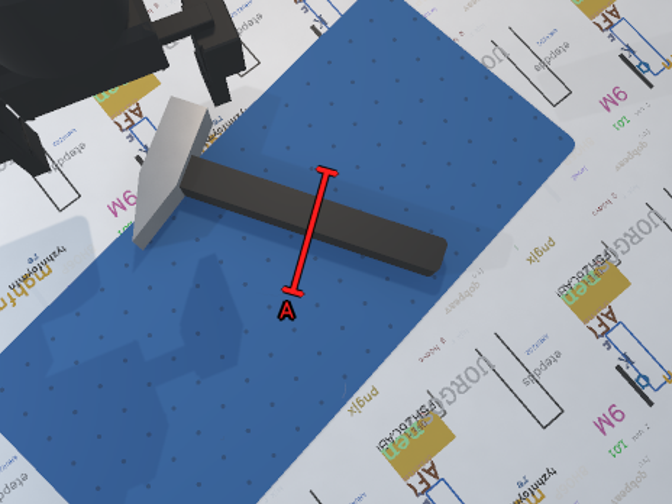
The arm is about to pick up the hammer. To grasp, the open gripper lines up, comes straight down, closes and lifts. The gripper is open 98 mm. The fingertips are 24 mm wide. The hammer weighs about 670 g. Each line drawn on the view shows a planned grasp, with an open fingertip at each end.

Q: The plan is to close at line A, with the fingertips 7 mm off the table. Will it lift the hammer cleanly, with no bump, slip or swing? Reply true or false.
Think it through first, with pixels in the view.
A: Open fingertips: (292, 291) and (326, 171)
Way in: clear.
The fingers overlap it by 15 mm from their tips.
Width at the pads: 29 mm
Once gripped, the pads press on it about 5° from head-on.
Weight: about 670 g
Center of mass: (185, 169), 105 mm horizontally from the middle of where it's gripped
That's more twist than the pads can resist.
Answer: false
